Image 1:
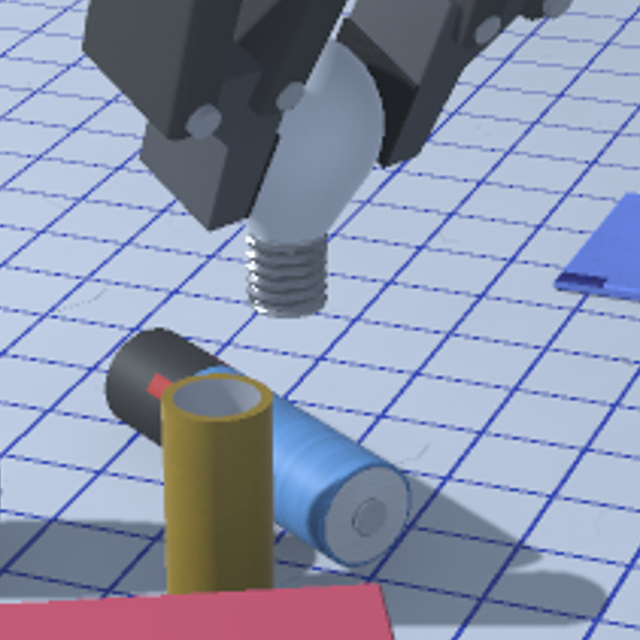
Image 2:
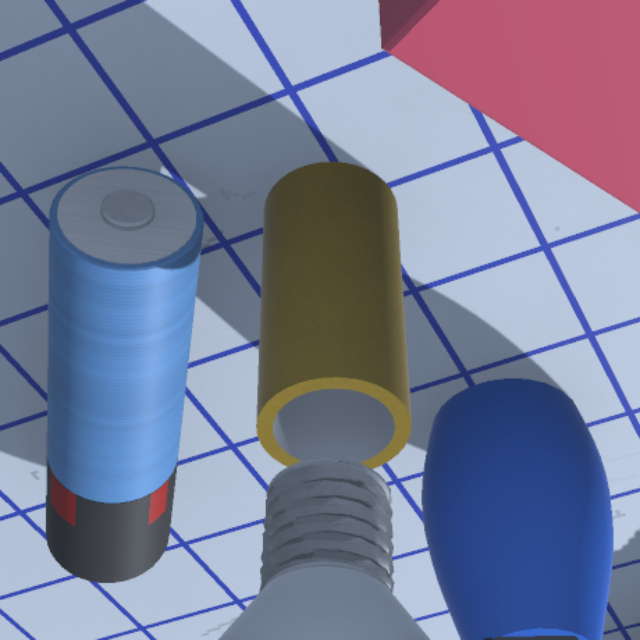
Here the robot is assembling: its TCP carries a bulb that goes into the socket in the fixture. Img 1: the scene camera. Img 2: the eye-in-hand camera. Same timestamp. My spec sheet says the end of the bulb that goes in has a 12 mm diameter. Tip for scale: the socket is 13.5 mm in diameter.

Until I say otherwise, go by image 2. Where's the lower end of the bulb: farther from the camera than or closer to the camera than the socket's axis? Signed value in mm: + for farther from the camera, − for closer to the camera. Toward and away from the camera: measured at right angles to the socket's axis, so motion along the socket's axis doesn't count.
-15.1

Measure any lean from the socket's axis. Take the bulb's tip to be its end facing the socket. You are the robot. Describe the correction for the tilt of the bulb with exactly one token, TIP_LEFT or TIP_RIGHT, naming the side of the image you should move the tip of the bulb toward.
TIP_LEFT

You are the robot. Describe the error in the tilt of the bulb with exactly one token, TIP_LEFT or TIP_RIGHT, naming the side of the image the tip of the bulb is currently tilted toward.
TIP_RIGHT

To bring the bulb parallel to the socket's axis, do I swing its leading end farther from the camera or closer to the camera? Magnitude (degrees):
0°

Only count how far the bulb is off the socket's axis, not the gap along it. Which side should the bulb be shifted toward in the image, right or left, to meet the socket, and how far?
Right, 0.6 mm

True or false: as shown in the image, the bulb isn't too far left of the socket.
False
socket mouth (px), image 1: [216, 397]
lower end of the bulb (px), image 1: [286, 304]
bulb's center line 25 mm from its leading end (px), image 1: [289, 141]
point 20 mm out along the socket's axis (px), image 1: [214, 276]
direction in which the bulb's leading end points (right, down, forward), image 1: [0.00, 0.88, 0.47]
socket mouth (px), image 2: [334, 428]
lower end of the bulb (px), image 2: [328, 493]
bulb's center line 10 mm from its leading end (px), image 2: [326, 585]
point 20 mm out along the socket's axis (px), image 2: [336, 584]
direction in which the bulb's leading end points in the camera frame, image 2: [0.01, -0.69, 0.73]
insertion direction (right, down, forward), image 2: [-0.02, -0.69, 0.73]
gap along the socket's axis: 20.0 mm
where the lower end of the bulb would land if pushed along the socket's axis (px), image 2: [327, 335]
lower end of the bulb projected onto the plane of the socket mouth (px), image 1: [287, 426]

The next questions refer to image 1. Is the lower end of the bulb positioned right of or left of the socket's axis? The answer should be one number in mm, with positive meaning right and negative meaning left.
10.7

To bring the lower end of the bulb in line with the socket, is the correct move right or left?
left
